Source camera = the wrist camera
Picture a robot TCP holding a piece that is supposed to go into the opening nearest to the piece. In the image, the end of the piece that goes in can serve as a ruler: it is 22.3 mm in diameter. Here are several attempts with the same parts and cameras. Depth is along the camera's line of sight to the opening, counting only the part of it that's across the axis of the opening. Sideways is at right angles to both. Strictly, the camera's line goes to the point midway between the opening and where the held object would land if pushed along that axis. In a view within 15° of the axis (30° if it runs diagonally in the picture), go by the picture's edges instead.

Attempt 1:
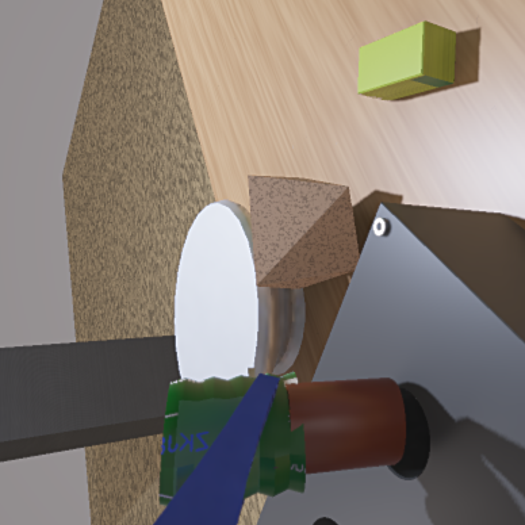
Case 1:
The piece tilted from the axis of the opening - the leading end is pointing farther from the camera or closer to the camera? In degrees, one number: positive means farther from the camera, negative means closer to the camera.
-20
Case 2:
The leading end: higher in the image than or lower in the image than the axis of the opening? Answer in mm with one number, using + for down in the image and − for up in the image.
-4
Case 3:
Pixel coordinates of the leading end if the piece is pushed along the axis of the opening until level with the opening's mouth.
(406, 416)
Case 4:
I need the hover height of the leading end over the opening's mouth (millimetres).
5 mm

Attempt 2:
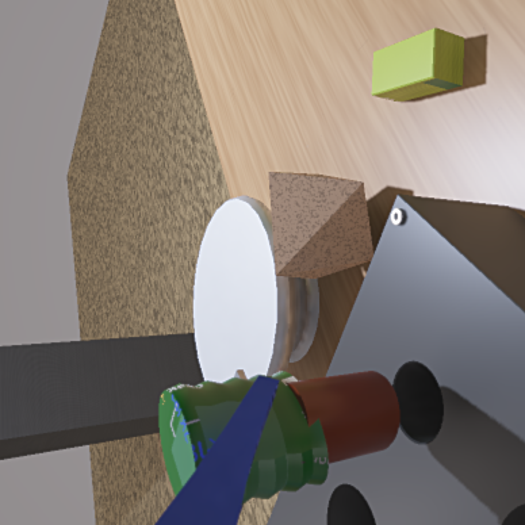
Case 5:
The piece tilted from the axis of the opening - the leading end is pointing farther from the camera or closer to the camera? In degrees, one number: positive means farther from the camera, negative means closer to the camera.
0
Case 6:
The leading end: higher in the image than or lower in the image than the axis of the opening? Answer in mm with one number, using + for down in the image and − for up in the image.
0
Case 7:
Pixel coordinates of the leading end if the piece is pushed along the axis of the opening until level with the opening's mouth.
(416, 402)
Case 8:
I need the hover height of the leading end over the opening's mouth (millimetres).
15 mm

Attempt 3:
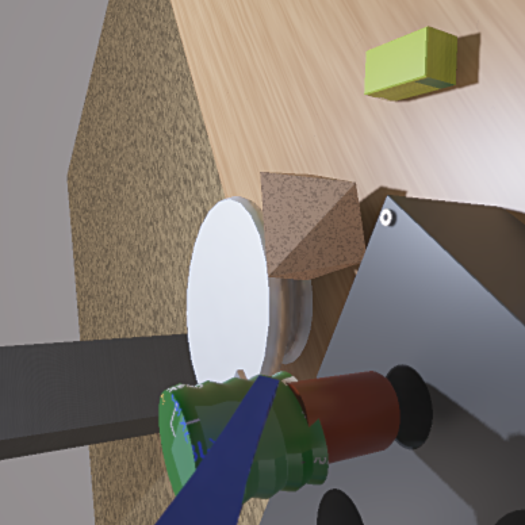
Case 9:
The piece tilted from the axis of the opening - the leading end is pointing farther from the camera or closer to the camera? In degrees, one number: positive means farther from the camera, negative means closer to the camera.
0
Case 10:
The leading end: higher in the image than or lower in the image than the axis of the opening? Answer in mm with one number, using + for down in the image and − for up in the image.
-1
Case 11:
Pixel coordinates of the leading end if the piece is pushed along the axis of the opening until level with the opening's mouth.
(405, 404)
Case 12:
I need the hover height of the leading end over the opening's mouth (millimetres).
10 mm

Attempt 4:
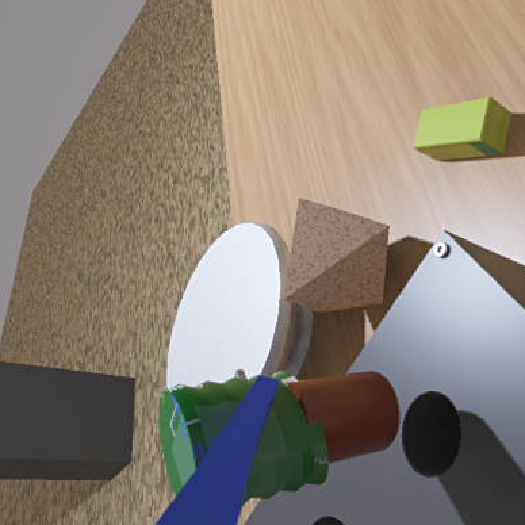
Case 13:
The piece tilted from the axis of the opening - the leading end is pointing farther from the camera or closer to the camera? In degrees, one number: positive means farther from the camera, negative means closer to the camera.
-6
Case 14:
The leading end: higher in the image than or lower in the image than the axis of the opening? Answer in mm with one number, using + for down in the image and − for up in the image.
-5
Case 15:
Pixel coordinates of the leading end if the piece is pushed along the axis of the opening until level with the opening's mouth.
(422, 415)
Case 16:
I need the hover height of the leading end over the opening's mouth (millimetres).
19 mm

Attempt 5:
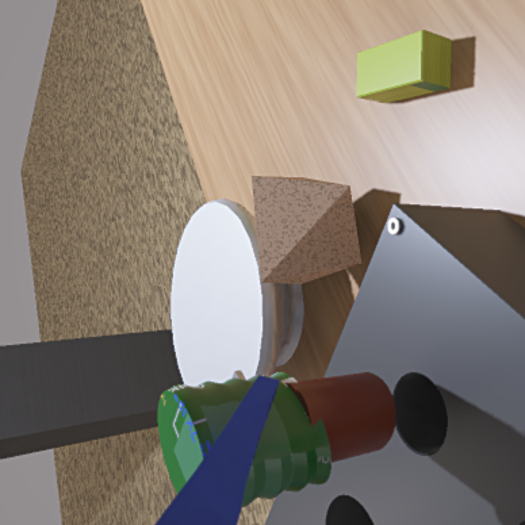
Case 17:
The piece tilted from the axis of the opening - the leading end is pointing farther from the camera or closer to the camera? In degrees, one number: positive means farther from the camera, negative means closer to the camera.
2
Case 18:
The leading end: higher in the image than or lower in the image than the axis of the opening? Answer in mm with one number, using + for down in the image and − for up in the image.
-4
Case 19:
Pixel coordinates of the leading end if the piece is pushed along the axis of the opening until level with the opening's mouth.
(407, 401)
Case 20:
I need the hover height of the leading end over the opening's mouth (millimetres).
14 mm

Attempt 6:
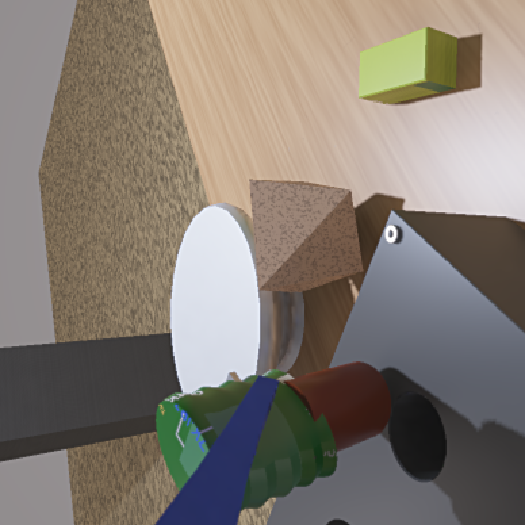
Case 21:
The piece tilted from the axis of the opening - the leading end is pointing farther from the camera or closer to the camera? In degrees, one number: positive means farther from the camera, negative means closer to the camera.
7
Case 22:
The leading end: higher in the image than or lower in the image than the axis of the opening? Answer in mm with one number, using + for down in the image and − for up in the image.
-13
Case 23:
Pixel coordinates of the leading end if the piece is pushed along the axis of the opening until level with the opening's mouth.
(379, 395)
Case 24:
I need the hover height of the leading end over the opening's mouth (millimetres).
6 mm

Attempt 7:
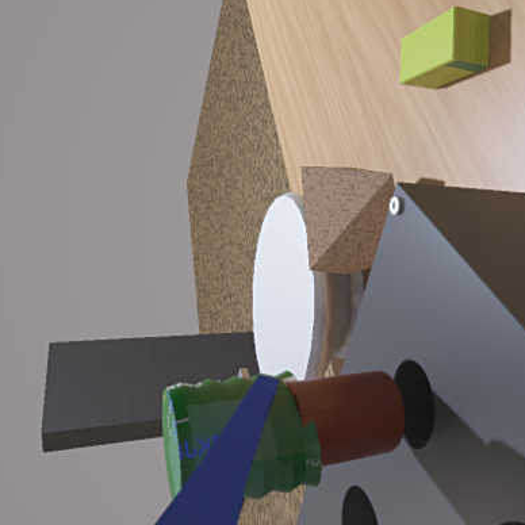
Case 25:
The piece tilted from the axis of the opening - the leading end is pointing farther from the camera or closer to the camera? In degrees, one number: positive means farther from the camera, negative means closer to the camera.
1
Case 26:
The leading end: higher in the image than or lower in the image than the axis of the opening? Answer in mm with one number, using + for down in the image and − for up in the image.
1
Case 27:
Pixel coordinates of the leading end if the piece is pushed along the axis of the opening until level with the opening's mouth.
(408, 407)
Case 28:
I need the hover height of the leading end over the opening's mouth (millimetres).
8 mm

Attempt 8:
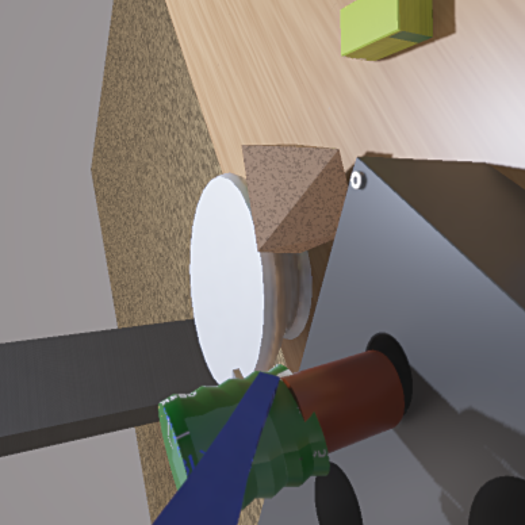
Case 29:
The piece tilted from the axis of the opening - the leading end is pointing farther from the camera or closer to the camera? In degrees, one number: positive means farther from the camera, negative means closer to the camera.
-5
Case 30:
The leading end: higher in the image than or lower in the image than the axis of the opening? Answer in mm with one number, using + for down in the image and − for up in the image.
3
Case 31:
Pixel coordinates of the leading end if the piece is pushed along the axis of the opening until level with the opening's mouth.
(389, 386)
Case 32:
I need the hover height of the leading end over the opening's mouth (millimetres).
2 mm
